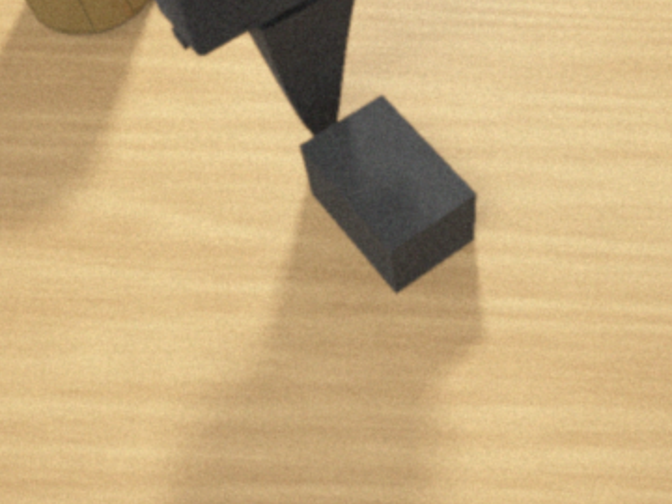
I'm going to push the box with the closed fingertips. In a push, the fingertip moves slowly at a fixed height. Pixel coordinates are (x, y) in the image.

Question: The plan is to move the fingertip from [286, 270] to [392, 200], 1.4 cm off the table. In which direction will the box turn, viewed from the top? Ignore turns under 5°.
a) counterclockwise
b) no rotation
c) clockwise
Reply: b
